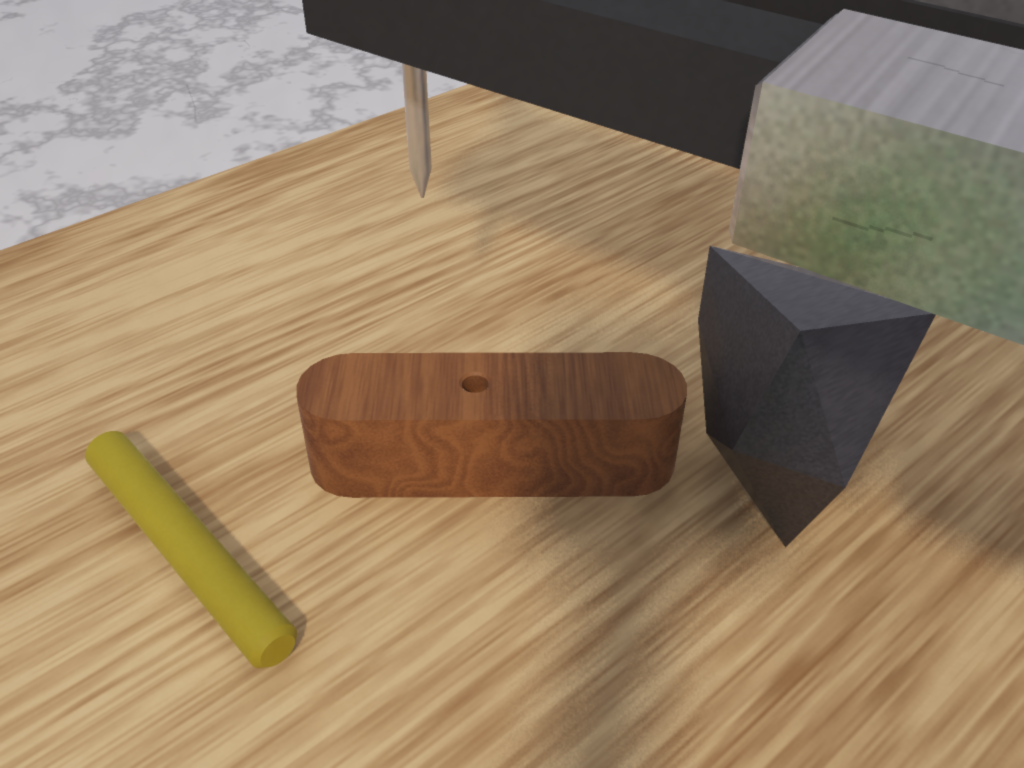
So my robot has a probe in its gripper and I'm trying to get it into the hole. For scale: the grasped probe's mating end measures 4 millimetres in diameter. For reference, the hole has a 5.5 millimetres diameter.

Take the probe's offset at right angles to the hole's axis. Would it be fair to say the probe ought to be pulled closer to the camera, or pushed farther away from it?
pulled
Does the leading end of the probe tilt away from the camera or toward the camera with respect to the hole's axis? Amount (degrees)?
1° away
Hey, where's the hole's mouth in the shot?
(475, 382)
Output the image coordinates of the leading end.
(422, 197)
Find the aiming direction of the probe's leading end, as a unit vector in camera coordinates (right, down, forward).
[-0.01, 0.74, 0.67]
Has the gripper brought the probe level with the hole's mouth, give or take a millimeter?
no
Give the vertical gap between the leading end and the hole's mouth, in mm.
40
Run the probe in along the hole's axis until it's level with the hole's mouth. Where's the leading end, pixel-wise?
(432, 363)
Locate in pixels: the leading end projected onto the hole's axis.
(471, 214)
